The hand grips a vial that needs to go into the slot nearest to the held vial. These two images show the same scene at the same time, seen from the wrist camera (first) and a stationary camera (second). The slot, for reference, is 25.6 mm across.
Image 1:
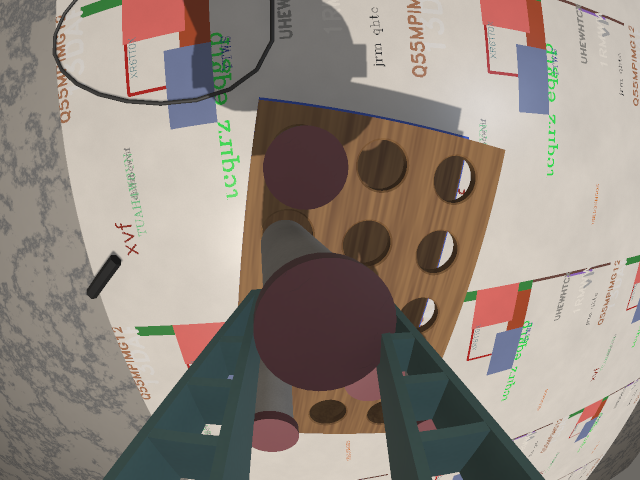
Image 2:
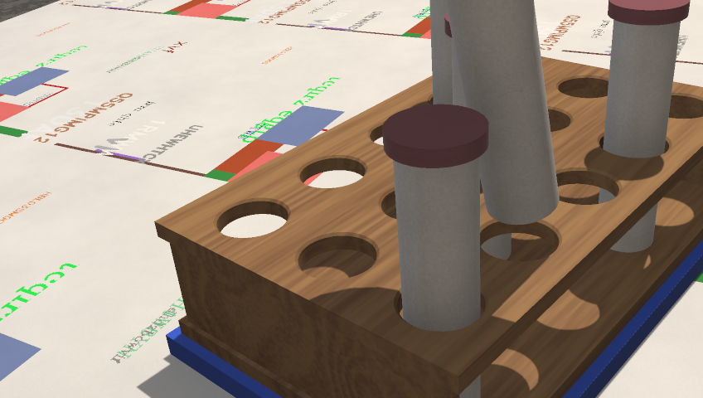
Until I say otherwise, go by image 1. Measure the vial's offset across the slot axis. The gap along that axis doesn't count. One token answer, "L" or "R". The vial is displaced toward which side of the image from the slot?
L
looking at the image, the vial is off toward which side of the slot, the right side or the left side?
the left side
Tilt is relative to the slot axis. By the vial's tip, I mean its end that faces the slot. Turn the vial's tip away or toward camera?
toward
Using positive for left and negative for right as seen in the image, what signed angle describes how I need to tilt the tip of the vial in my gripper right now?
-4°
